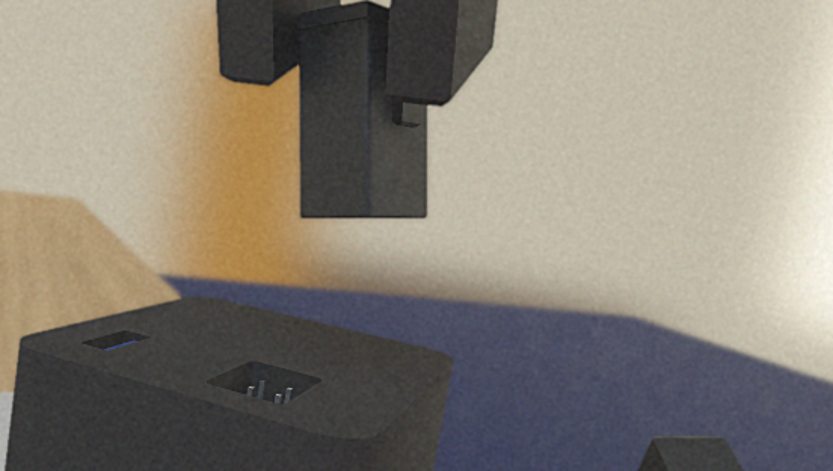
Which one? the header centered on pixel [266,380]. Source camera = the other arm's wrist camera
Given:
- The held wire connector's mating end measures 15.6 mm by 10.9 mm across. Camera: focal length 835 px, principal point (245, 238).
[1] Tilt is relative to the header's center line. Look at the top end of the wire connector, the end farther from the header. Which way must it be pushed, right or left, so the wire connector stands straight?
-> Right

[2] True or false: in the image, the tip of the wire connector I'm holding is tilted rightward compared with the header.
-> True

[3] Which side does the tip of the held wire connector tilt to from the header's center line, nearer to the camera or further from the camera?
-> nearer

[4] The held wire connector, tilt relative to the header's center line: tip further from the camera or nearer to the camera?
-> nearer

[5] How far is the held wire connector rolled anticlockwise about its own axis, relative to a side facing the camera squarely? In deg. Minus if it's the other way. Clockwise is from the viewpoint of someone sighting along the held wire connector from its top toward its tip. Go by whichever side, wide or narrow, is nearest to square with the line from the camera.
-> -31.9

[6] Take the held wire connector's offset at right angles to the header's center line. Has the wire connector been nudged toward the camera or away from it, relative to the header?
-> Toward it

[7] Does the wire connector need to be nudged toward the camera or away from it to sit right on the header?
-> Away from it

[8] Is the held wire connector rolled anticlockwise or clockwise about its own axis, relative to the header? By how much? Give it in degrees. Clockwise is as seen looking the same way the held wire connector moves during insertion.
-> 15.8° clockwise

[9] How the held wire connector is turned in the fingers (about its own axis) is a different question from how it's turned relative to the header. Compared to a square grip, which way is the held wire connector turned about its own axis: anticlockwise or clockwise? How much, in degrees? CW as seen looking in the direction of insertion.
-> 15.8° clockwise
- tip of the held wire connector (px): (364, 218)
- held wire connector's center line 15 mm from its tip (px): (364, 104)
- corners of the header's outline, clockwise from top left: (202, 382), (252, 360), (324, 379), (283, 405)
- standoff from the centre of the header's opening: 24.6 mm
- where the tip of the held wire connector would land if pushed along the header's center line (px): (335, 398)
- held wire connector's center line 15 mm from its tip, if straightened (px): (383, 104)
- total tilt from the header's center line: 10.3°
